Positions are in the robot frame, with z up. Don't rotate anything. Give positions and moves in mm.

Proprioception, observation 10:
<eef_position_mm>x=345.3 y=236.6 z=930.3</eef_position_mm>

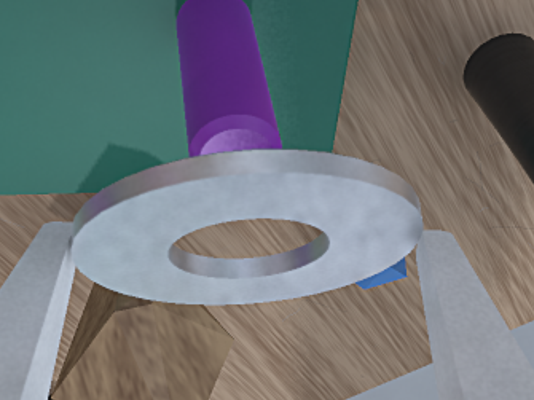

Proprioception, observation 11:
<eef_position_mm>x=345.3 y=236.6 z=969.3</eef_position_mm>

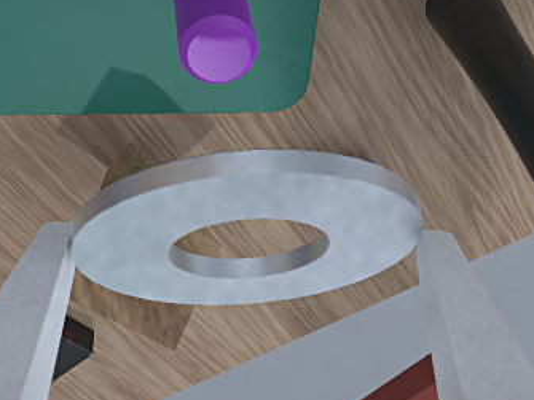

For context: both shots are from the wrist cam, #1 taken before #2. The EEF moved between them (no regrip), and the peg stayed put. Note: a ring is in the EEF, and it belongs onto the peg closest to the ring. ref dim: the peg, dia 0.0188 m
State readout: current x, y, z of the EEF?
x=345.3 y=236.6 z=969.3
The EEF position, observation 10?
x=345.3 y=236.6 z=930.3
